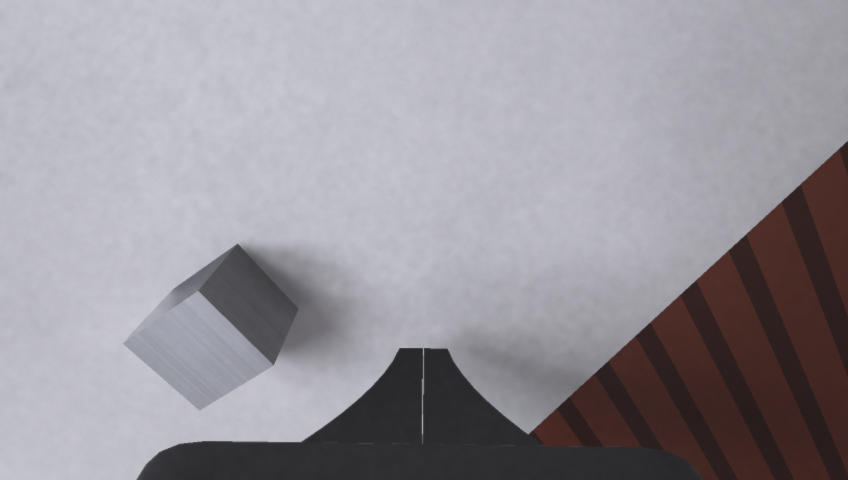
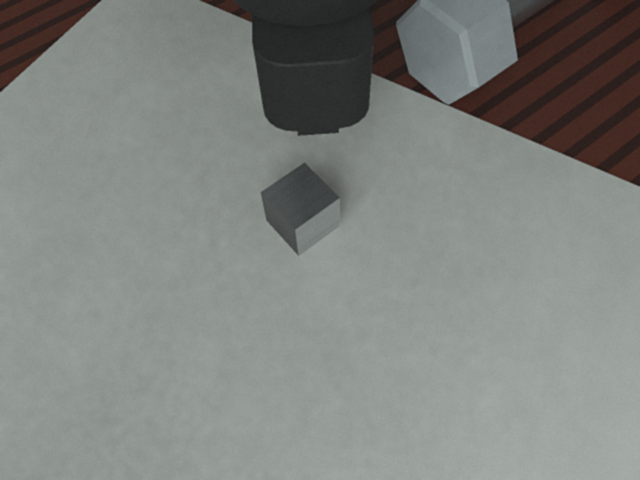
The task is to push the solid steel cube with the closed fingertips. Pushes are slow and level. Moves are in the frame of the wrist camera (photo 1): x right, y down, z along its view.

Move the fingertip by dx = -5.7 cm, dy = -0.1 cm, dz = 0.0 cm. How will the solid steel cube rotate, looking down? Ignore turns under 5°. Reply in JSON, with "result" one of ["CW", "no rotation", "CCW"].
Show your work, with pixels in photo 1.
The push goes from [423, 355] to [230, 350].
In photo 1, it goes mostly left.
The center of mass is at [219, 324].
The push's line passes below the center of mass.
Pushing left, below the center of mass, turns it clockwise.
Answer: {"result": "CW"}

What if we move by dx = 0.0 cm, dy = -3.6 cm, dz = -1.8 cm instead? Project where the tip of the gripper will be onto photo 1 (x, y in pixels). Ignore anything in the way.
[423, 230]

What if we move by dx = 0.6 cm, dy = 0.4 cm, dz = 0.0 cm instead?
[444, 370]
